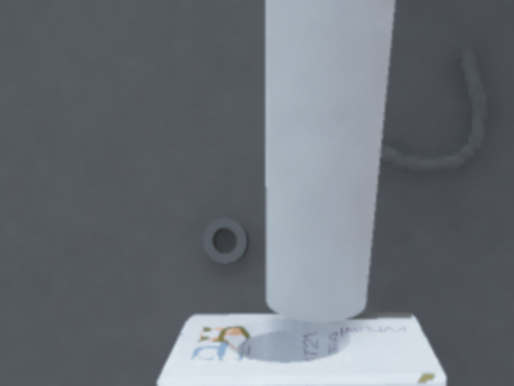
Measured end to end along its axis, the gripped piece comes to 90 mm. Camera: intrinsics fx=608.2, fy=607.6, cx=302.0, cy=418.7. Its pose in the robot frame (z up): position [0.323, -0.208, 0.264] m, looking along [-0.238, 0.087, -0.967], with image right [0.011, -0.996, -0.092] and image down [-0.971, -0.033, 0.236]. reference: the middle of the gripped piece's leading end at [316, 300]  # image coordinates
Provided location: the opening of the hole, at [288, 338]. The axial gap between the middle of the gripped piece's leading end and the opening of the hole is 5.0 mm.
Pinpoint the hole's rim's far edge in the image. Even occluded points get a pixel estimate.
[288, 321]

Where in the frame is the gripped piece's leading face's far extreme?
[315, 281]

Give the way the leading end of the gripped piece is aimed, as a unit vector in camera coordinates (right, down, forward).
[-0.03, 0.82, 0.57]

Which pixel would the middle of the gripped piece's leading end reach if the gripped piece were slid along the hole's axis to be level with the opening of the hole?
[316, 324]

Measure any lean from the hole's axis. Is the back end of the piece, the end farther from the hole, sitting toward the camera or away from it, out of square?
Toward the camera

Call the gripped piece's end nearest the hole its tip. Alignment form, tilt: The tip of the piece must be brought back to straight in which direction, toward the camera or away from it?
The tip must be brought back 6.6° toward the camera.

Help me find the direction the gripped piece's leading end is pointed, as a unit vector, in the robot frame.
[-0.93, 0.05, -0.36]

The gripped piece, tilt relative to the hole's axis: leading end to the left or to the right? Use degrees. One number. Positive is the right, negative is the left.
-2.4

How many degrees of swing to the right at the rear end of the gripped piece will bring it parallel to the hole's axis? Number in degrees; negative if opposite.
-2.4

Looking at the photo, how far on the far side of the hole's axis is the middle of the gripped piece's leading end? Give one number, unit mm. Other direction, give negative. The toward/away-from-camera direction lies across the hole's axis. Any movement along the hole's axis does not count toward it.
8.0

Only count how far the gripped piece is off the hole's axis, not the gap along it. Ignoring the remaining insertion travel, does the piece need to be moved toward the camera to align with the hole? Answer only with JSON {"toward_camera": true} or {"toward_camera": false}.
{"toward_camera": true}

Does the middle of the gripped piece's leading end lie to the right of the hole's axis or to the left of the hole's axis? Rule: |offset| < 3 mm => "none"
right

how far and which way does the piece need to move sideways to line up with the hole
5.6 mm left

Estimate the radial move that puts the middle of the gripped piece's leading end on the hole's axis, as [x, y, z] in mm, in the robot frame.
[-2.1, 4.8, 8.2]
